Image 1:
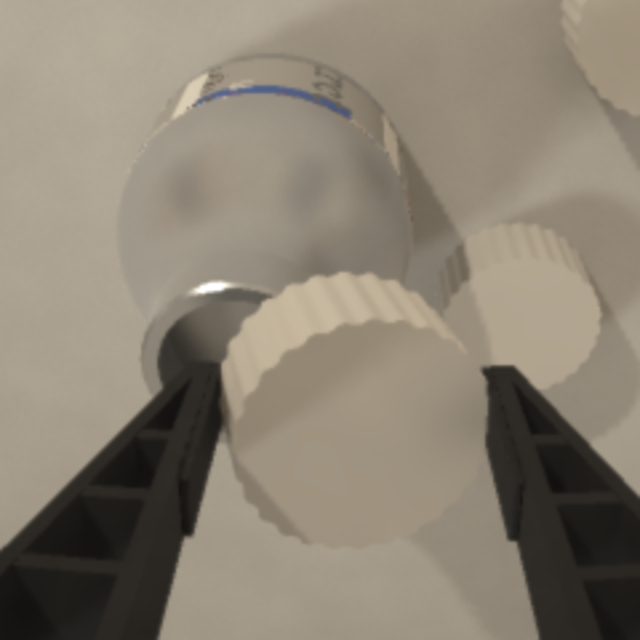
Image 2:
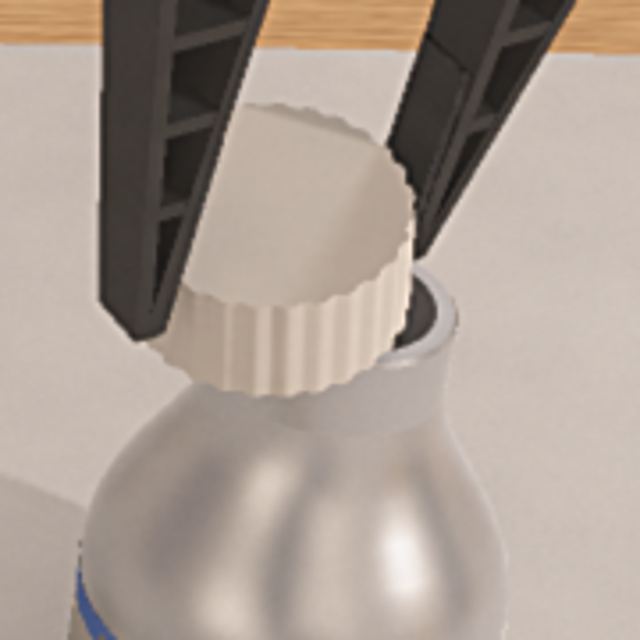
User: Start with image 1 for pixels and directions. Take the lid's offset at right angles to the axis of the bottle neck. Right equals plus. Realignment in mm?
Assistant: -15.0 mm

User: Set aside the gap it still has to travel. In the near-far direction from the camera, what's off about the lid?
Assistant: It's too near the camera.

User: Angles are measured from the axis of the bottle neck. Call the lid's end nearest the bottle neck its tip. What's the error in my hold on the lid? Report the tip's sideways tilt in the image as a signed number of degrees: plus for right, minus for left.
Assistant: -12.8°

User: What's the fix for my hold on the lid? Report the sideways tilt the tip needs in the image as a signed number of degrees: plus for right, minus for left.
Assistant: 12.8°

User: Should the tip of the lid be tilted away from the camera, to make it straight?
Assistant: No

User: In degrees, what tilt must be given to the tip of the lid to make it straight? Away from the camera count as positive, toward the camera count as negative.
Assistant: -9.4°

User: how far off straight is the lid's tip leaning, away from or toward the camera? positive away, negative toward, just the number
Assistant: +9.4°
